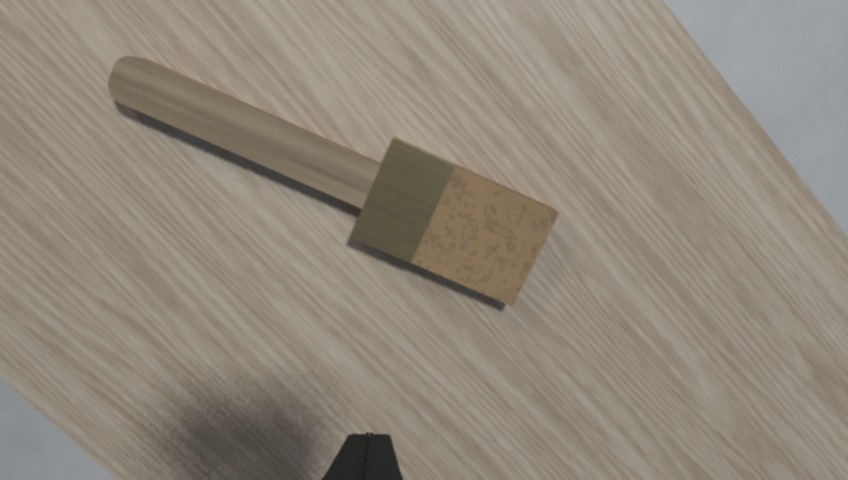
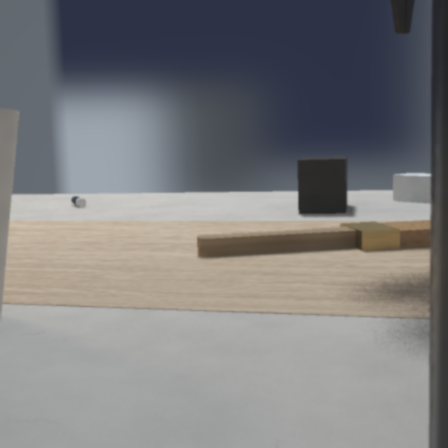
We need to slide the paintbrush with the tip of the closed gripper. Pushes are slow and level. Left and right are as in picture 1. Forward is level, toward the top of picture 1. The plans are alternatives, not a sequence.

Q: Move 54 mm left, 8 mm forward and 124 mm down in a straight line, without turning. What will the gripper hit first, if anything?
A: Nothing

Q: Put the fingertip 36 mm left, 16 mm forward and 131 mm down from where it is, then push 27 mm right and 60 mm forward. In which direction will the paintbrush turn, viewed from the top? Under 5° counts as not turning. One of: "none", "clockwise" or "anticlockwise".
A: clockwise

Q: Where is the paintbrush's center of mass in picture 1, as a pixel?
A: [369, 185]

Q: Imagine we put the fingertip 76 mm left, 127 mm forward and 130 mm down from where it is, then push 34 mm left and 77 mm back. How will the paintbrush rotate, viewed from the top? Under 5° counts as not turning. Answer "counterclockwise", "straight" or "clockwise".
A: counterclockwise

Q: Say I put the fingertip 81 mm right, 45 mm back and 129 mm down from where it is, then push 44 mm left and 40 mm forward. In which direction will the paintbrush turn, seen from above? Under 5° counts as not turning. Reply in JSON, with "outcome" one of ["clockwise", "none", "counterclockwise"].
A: {"outcome": "none"}

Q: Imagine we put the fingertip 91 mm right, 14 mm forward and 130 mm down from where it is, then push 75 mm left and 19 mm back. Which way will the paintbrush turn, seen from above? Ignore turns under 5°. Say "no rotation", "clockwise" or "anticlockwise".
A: clockwise

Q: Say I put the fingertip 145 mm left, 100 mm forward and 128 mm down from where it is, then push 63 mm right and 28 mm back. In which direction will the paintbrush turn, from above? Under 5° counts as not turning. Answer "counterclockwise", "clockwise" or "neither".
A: neither

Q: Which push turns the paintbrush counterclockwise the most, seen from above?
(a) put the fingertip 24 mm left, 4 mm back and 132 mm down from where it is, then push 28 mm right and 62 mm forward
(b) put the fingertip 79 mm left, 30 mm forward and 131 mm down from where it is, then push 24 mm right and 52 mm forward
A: (a)

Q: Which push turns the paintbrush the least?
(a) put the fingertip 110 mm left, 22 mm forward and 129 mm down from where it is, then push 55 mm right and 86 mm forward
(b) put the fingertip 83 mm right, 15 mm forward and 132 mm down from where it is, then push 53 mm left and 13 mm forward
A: (b)

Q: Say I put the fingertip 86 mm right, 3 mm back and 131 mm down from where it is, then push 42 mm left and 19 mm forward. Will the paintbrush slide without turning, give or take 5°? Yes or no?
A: Yes

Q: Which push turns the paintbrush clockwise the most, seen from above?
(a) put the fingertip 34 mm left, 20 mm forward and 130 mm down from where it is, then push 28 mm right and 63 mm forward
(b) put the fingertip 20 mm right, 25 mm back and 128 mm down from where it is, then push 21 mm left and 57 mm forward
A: (a)
